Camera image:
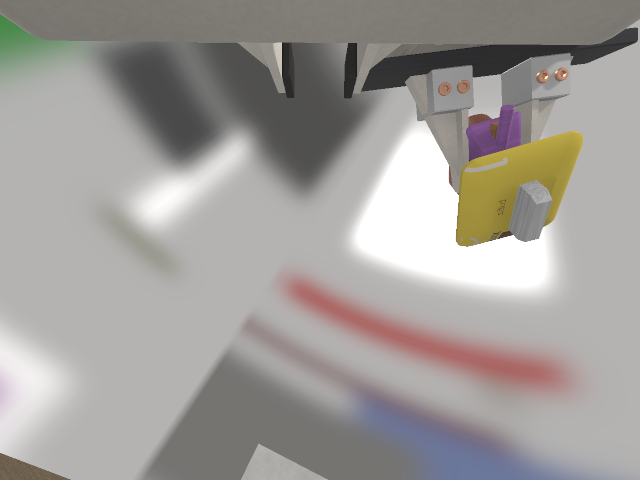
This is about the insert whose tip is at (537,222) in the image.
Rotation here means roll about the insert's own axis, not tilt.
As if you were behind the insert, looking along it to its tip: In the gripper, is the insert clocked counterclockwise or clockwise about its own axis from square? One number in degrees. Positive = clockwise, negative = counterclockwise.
10.3
